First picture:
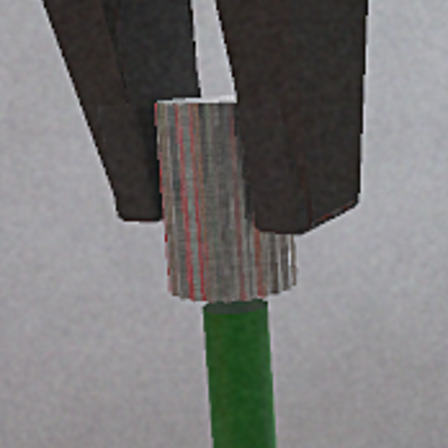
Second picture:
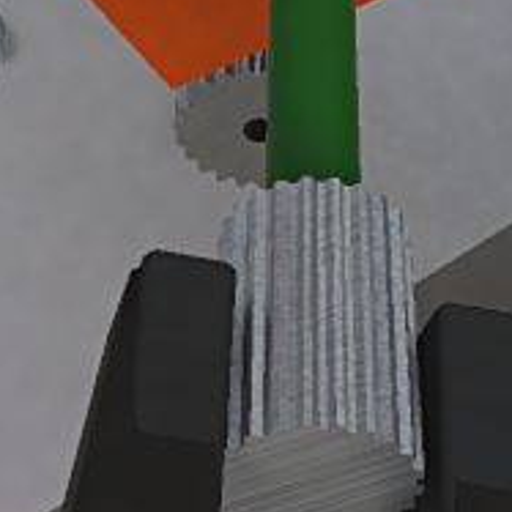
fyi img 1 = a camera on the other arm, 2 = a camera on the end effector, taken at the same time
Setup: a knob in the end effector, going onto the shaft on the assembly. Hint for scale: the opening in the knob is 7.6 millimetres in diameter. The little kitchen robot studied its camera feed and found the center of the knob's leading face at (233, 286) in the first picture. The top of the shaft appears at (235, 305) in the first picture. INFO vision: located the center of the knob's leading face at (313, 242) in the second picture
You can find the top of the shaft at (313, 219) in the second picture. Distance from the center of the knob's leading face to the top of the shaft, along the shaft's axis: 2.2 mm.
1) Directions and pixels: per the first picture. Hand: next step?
It's lined up and straight, so push it straight on.
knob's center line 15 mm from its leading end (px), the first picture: (224, 152)
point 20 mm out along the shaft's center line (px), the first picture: (223, 127)
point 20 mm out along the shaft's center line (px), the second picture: (315, 446)
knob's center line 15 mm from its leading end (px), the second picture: (314, 411)
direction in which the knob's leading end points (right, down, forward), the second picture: [0.01, -0.74, 0.68]
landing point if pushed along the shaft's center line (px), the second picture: (313, 219)
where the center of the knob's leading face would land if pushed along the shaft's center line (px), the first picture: (235, 305)
